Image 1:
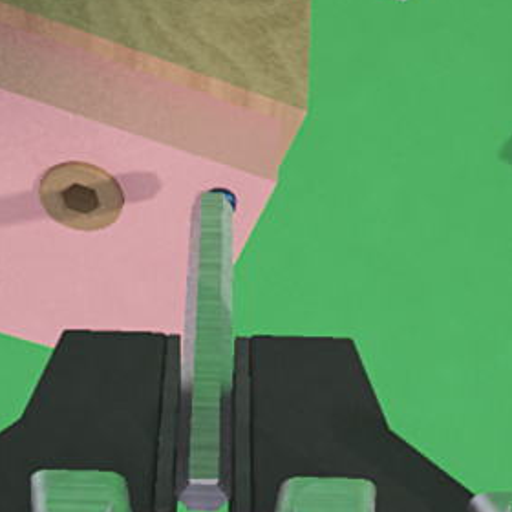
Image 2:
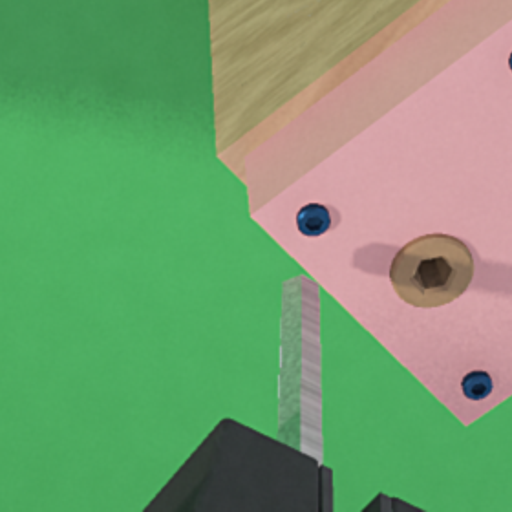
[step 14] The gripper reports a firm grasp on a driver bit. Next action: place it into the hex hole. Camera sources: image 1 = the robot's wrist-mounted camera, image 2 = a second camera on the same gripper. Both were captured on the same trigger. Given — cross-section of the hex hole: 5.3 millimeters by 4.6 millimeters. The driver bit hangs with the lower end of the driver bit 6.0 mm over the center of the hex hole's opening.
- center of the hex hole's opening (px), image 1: (80, 201)
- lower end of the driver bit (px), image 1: (211, 206)
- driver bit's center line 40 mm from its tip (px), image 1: (203, 470)
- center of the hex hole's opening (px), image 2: (433, 275)
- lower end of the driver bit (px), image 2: (300, 289)
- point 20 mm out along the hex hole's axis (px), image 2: (480, 399)
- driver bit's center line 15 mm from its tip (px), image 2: (299, 394)
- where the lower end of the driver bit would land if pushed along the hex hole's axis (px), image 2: (294, 256)
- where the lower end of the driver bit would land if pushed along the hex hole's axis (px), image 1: (216, 174)
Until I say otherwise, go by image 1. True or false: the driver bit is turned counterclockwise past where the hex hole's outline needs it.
True
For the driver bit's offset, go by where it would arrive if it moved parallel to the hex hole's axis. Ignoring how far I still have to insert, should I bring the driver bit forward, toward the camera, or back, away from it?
I should bring it back.
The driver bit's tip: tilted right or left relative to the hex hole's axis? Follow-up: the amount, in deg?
left, 3 deg
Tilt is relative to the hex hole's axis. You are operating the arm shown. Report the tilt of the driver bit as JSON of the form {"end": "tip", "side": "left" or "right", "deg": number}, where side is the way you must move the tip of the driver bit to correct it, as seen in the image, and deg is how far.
{"end": "tip", "side": "right", "deg": 3}
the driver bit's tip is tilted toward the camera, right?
no
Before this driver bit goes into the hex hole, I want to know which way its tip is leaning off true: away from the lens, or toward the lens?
Away from the lens
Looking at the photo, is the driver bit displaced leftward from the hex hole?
No
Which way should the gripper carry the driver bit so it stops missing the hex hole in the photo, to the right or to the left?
It should carry it to the left.
